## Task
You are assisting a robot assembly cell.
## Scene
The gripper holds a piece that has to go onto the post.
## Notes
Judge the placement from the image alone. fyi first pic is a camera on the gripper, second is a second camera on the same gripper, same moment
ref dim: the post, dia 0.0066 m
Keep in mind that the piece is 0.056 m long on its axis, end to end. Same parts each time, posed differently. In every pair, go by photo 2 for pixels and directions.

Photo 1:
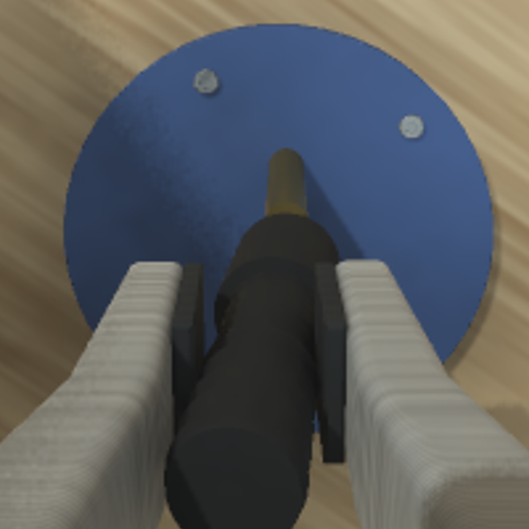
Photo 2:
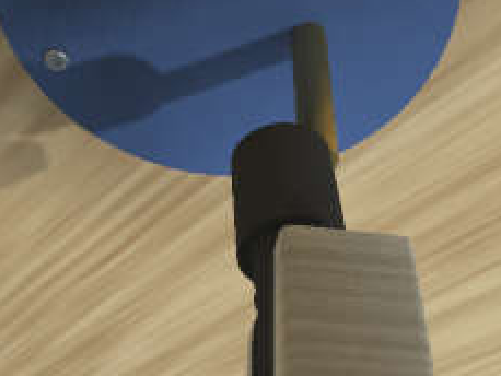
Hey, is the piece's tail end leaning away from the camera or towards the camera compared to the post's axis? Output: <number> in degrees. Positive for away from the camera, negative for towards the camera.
-4

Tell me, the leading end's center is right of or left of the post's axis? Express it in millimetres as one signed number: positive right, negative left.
-6

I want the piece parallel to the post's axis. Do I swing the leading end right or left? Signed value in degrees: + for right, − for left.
4

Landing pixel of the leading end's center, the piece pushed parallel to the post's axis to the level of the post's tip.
(280, 157)

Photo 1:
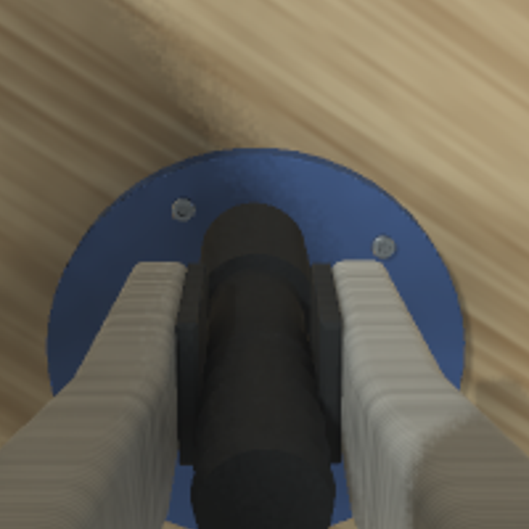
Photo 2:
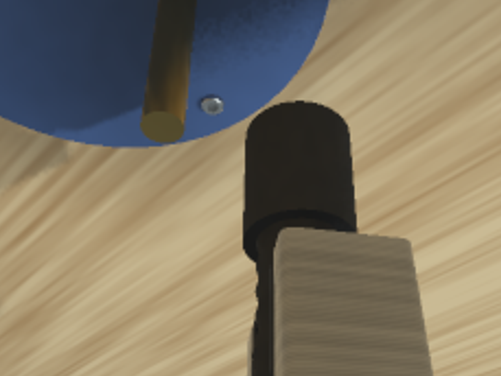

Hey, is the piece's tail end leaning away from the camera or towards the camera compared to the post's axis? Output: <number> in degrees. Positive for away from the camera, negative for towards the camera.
1

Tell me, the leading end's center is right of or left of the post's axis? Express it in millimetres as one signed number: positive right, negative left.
21

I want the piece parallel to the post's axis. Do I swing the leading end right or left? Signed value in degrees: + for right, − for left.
0

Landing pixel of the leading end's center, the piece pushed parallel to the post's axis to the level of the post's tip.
(297, 136)

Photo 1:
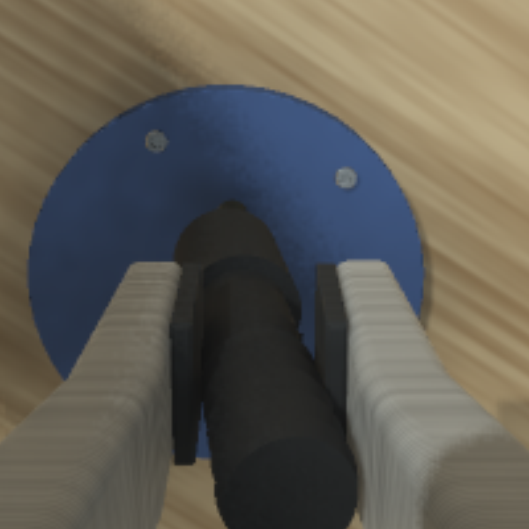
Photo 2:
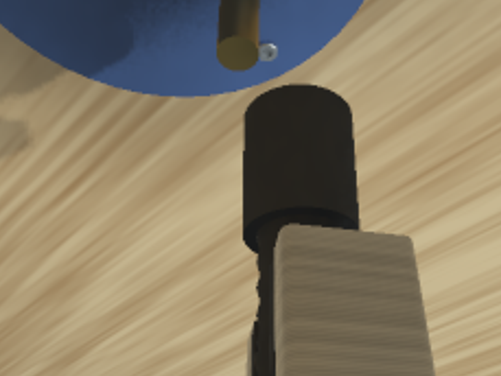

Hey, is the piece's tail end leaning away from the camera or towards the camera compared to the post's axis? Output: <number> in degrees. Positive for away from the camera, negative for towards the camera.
8

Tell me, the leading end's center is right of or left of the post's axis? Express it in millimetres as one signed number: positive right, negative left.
9

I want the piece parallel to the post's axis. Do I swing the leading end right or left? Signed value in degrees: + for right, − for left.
1

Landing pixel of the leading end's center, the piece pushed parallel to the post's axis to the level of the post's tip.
(296, 64)

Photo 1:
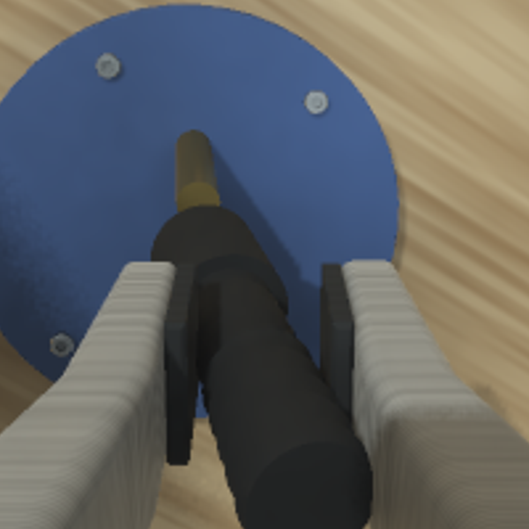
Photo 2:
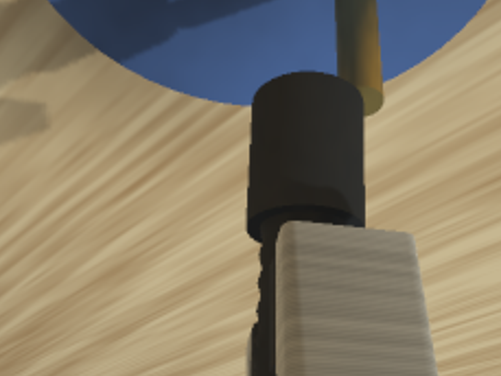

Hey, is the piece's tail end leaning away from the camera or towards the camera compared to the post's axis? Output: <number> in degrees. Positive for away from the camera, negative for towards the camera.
7

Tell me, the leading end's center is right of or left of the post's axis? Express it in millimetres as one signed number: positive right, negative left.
-8

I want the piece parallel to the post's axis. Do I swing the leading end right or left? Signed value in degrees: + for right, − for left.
-2

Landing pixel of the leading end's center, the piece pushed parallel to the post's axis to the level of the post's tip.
(307, 98)

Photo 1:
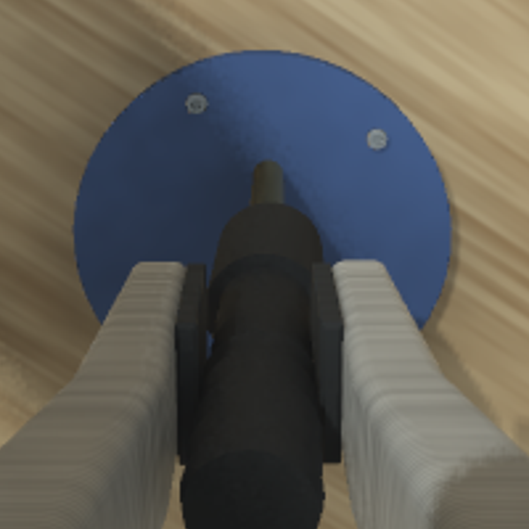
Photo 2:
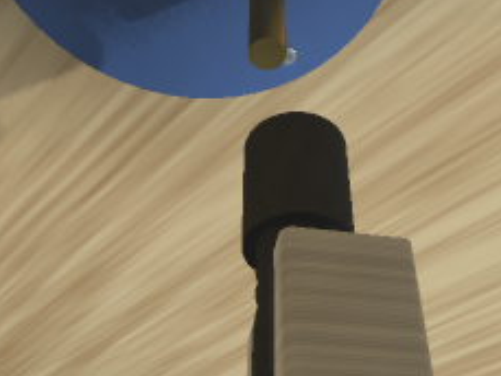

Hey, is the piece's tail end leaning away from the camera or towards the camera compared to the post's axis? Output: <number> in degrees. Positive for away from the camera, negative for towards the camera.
-1

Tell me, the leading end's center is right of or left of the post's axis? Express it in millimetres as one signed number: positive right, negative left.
4

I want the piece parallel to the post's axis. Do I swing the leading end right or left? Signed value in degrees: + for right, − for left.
0

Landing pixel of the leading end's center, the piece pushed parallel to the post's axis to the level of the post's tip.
(292, 61)
